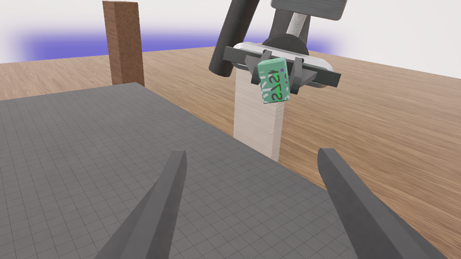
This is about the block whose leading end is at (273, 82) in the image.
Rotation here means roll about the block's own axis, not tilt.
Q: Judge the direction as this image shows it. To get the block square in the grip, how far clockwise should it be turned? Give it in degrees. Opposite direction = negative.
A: +23
